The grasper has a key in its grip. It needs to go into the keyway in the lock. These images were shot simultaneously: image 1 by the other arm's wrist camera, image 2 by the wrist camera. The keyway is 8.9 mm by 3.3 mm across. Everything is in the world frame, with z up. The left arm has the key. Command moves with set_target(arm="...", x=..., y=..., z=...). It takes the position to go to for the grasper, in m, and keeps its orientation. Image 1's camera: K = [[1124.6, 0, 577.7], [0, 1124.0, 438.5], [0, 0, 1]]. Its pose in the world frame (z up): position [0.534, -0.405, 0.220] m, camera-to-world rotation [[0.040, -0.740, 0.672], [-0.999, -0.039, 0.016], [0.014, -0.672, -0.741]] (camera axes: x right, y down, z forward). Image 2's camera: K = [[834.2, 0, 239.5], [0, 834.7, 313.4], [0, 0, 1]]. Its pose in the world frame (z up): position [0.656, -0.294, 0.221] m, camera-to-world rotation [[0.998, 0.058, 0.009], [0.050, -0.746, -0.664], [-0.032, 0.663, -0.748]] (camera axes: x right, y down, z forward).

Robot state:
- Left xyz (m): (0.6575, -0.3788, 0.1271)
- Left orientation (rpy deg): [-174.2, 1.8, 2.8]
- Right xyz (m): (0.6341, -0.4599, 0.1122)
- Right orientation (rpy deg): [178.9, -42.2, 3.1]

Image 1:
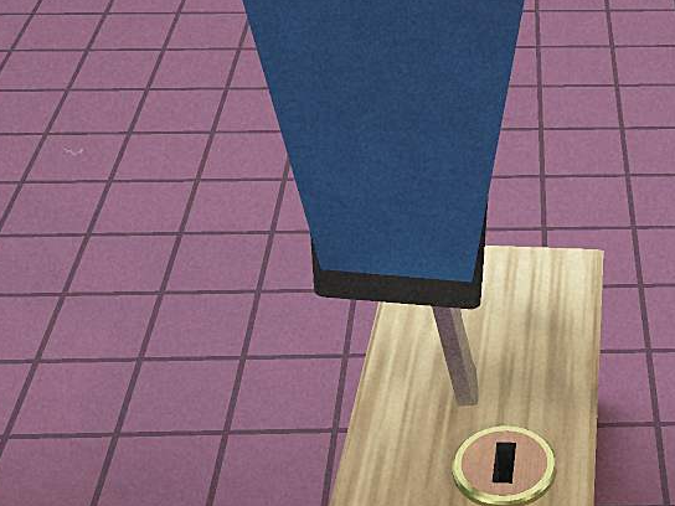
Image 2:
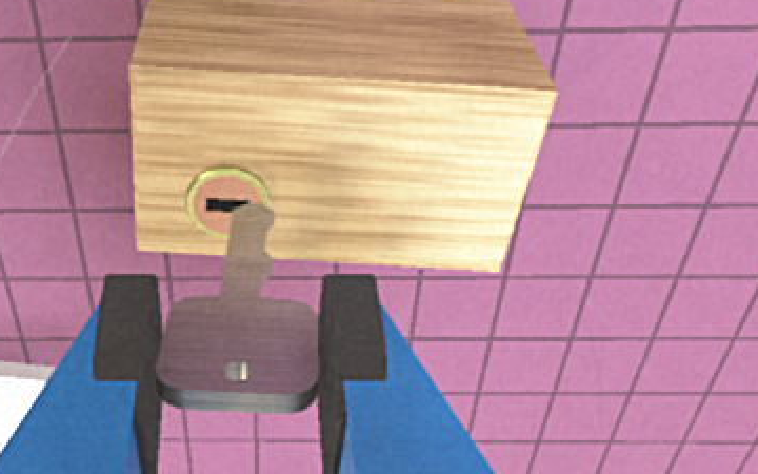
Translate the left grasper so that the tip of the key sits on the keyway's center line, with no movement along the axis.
set_target(arm="left", x=0.6521, y=-0.3845, z=0.1271)

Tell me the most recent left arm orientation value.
[-174.2, 1.8, 2.8]
